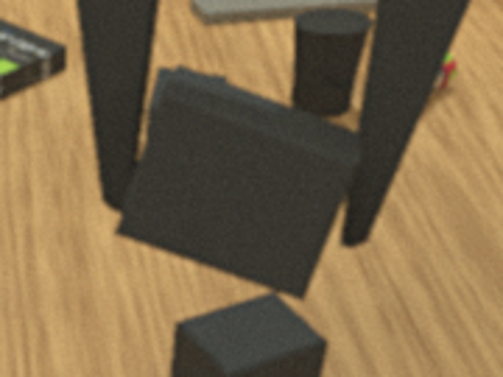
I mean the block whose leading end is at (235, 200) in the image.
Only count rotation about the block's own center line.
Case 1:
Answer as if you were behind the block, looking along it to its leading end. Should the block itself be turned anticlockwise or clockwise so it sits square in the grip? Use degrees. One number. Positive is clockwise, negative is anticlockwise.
12
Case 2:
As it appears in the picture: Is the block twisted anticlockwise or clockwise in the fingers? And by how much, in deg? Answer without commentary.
Clockwise, 12 degrees
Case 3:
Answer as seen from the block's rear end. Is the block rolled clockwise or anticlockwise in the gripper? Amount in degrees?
Anticlockwise, 12 degrees
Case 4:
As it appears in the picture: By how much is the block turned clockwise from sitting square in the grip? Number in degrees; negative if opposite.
12
